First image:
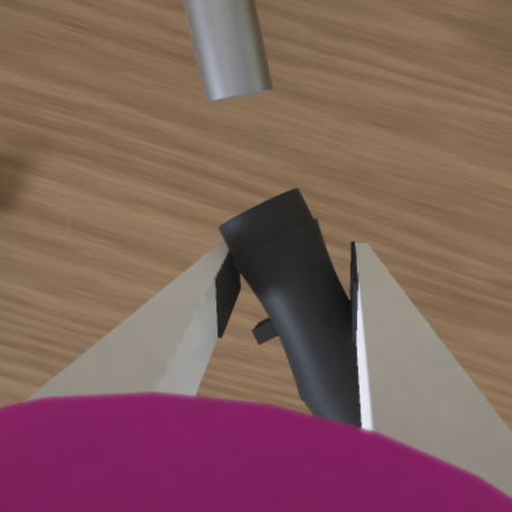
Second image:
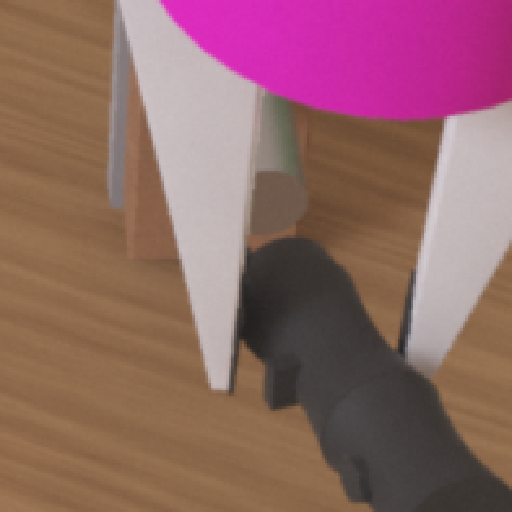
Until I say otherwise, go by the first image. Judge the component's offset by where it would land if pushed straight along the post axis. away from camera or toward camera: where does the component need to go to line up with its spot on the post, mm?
away from camera, 4.7 mm

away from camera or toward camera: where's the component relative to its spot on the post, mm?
toward camera, 4.7 mm

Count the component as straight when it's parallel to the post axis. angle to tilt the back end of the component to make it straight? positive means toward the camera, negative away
-12°

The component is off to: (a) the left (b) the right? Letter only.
a

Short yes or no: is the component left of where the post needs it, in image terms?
Yes

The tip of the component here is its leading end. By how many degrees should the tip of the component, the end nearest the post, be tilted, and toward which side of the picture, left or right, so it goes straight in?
14° to the right
